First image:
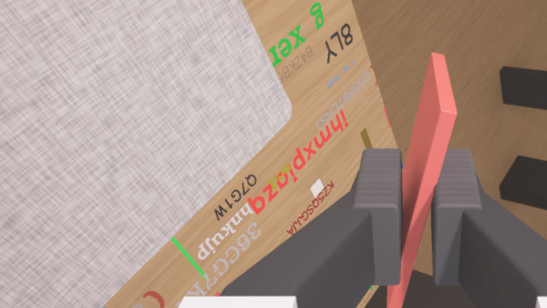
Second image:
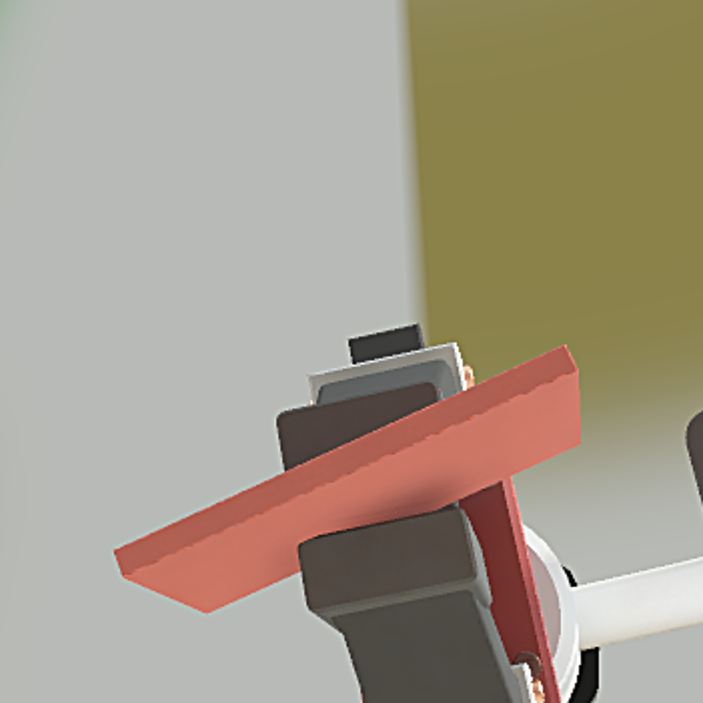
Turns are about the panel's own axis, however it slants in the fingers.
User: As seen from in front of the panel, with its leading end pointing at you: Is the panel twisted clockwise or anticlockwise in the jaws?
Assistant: Anticlockwise

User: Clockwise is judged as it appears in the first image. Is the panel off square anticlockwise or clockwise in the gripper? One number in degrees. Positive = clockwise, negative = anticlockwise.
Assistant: 13

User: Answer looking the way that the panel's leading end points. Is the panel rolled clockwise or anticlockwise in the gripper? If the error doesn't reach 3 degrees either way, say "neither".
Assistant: Clockwise
